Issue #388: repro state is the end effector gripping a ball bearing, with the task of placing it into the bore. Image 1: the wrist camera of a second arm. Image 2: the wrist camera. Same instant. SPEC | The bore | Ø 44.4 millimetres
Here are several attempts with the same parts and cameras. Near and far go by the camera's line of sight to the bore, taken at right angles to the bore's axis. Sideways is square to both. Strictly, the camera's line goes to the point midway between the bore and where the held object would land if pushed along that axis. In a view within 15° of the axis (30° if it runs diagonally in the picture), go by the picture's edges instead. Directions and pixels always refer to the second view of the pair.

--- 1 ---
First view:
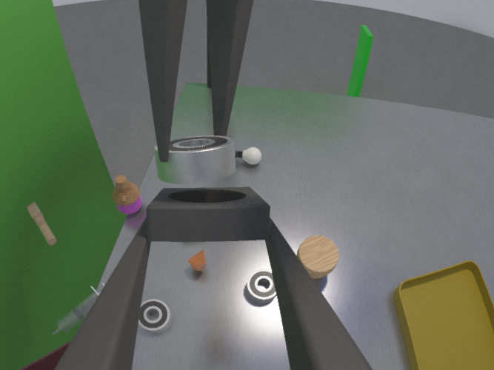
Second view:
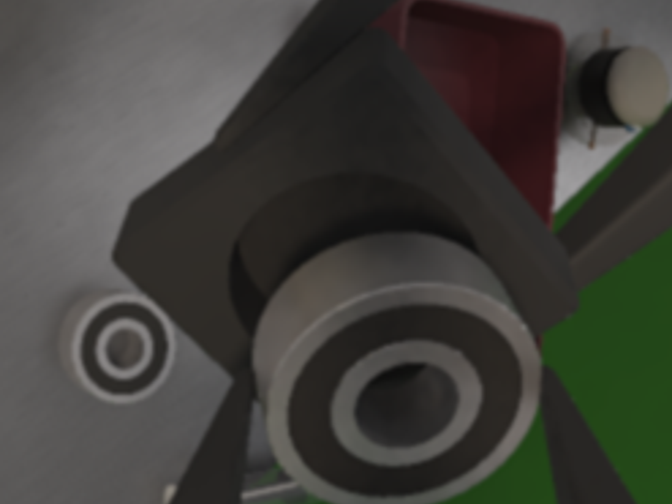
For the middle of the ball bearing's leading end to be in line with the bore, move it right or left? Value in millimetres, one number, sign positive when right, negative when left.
-5

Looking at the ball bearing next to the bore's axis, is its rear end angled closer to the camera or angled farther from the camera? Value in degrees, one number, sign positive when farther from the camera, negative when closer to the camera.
-3

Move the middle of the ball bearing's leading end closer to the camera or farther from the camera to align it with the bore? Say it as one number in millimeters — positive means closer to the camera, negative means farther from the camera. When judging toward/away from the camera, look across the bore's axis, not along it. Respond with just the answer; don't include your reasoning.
3

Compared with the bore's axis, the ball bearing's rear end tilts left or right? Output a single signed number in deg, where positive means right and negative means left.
11
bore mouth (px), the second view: [355, 285]
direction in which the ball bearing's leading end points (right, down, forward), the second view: [-0.22, -0.36, 0.91]

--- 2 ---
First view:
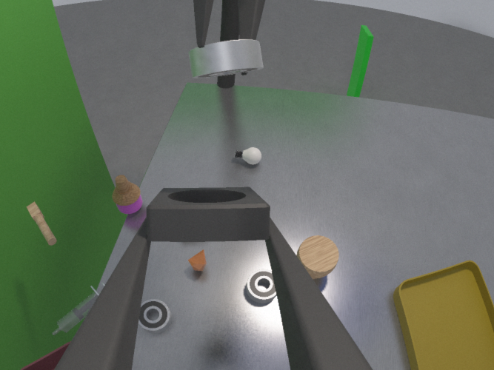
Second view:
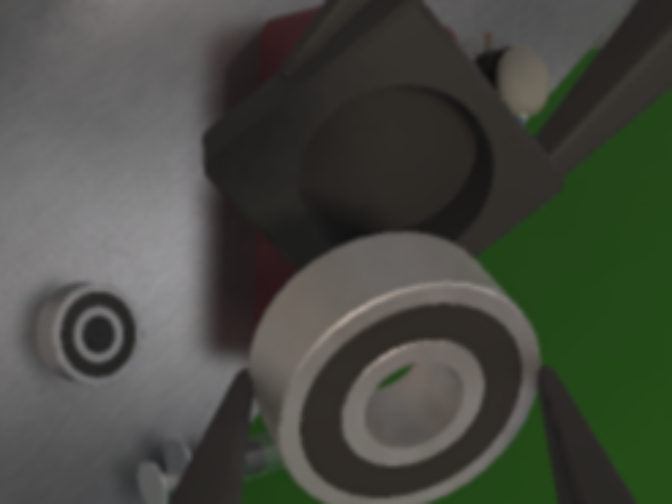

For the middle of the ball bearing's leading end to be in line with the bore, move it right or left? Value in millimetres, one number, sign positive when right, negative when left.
15

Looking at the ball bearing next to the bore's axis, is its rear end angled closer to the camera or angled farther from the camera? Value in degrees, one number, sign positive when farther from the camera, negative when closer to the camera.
4

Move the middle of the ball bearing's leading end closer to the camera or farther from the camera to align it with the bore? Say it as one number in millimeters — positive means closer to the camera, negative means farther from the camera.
-9

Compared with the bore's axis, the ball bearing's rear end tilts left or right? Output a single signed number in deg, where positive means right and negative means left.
11
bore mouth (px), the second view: [397, 177]
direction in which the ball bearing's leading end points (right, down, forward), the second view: [-0.37, -0.36, 0.85]

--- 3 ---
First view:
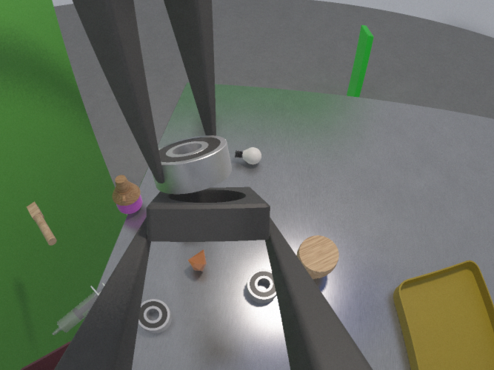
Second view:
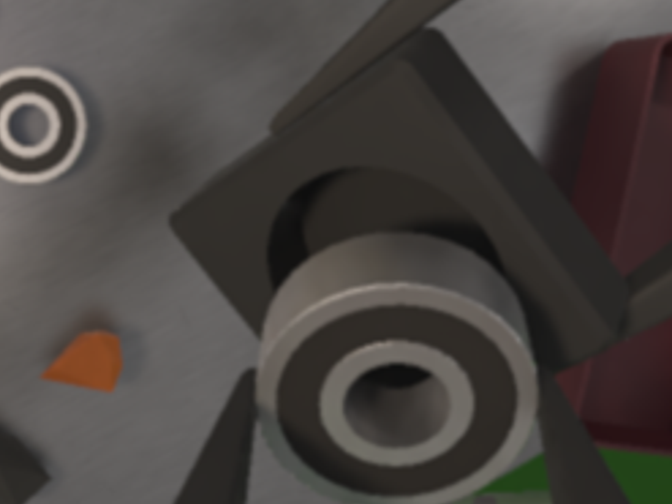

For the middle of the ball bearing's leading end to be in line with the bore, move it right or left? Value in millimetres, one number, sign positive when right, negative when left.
-7

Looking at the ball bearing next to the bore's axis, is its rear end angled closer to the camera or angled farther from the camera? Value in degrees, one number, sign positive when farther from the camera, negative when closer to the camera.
-11

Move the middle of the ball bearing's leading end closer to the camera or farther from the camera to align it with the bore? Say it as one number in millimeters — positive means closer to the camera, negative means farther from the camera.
1

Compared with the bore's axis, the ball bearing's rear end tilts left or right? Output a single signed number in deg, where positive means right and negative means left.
17
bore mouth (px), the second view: [384, 283]
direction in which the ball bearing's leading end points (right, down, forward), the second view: [-0.02, -0.36, 0.93]

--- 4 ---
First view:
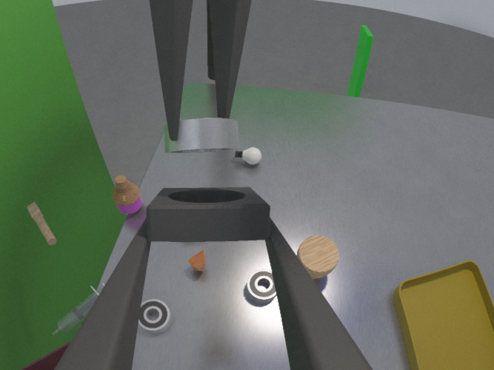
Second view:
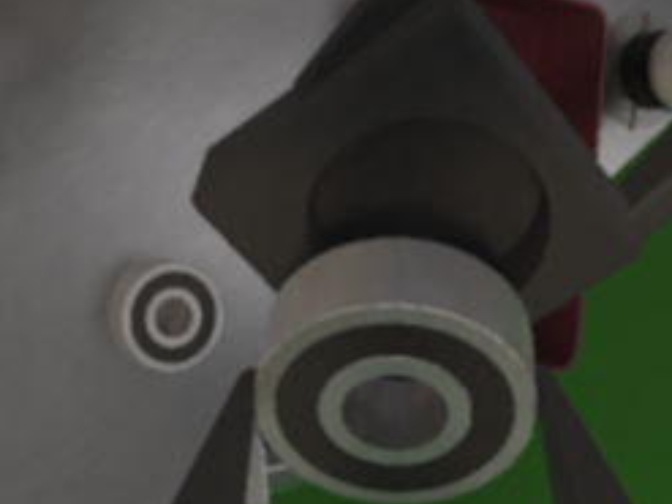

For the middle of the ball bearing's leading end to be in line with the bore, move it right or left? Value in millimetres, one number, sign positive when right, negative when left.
5

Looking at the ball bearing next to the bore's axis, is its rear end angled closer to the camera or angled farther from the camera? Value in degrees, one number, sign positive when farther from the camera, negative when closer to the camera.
4

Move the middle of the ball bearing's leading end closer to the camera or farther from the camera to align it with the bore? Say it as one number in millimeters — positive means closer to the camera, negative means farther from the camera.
7

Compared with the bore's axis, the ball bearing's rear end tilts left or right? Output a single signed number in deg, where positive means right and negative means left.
-2
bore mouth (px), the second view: [428, 228]
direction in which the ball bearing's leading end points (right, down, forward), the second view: [0.03, -0.49, 0.87]

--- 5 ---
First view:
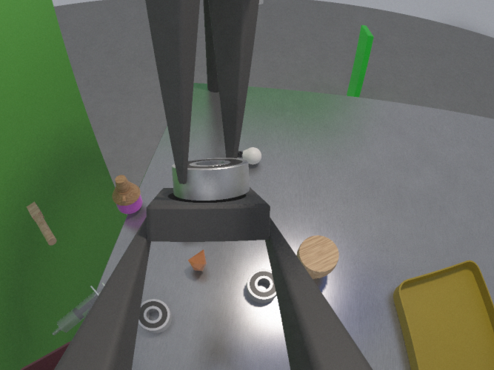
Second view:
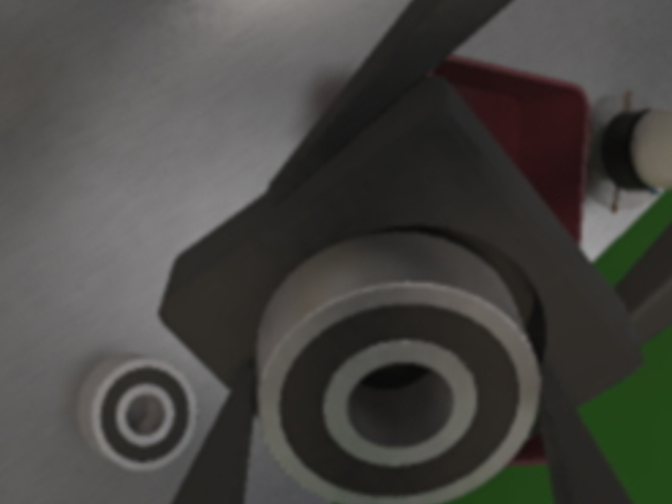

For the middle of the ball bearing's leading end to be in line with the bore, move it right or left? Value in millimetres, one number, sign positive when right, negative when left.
4

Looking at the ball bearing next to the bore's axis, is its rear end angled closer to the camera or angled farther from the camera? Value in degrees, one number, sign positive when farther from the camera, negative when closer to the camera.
0

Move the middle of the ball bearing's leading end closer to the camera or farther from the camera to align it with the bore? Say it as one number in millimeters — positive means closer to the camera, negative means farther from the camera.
0

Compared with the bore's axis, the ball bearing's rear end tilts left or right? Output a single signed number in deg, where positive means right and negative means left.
5
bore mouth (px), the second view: [414, 342]
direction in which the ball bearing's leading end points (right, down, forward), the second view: [-0.11, -0.35, 0.93]
